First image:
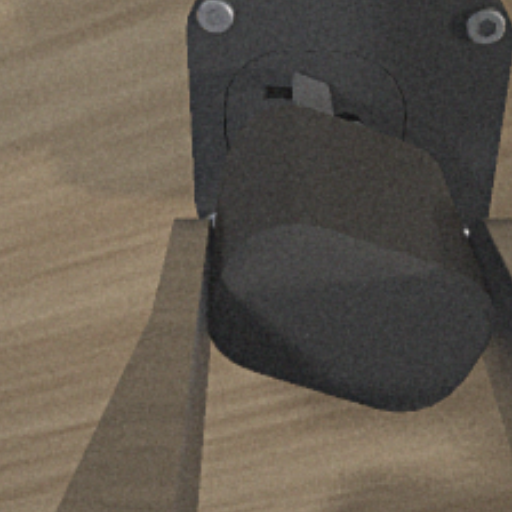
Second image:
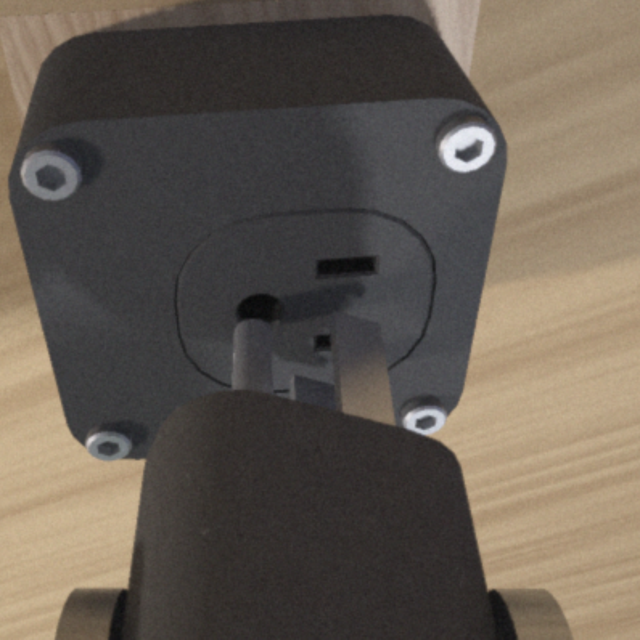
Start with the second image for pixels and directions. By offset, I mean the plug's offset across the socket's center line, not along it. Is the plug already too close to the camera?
No
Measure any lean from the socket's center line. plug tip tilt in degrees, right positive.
6
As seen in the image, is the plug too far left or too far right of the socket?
Too far left
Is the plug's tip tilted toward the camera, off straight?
Yes.
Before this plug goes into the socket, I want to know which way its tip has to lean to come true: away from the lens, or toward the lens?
Away from the lens
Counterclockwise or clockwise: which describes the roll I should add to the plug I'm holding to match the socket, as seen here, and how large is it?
Counterclockwise, 22°.
